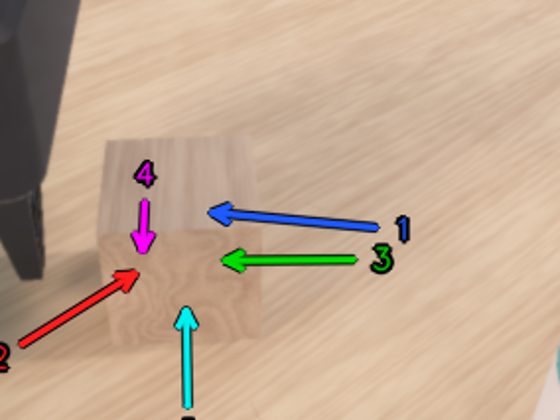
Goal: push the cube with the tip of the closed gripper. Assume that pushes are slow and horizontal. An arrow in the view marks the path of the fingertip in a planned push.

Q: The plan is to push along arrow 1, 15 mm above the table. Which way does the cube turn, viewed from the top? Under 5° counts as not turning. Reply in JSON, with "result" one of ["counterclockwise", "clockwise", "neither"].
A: {"result": "counterclockwise"}
